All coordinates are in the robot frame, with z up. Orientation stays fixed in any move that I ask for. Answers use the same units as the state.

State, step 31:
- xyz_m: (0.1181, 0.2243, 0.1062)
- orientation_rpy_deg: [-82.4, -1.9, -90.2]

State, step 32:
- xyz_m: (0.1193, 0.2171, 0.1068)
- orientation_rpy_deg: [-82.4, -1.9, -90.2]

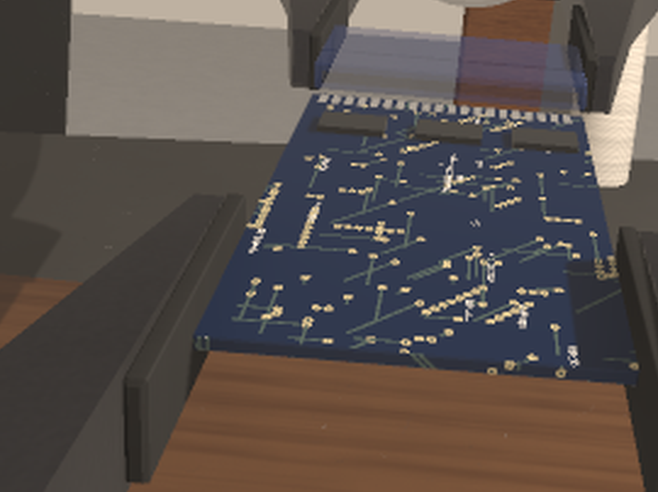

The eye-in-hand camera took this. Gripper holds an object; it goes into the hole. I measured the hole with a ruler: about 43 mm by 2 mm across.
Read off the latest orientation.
[-82.4, -1.9, -90.2]
